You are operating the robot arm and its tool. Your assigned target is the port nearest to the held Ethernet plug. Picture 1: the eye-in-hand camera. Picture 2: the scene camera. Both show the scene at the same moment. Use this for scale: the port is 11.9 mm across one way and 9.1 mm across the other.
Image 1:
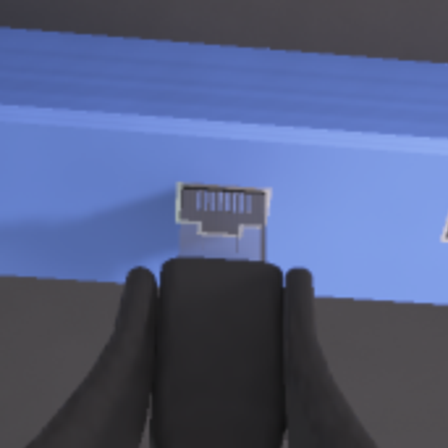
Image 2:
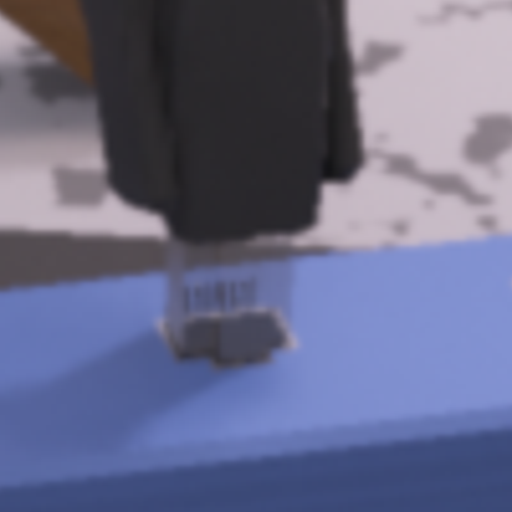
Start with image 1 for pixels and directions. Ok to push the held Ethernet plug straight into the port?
Yes. It's lined up and straight, so push it straight in.
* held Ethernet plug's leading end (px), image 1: (222, 206)
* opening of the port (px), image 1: (222, 205)
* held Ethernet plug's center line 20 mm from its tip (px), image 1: (219, 318)
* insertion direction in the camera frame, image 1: [0.01, -0.76, 0.66]
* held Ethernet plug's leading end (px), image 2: (227, 332)
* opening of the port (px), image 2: (227, 334)
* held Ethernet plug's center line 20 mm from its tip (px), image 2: (234, 167)
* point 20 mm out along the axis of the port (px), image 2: (232, 169)
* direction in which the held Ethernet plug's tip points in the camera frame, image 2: [0.03, 0.91, 0.41]
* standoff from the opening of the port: 0.2 mm
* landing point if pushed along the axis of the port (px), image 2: (226, 334)
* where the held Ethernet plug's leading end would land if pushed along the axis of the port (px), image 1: (222, 205)
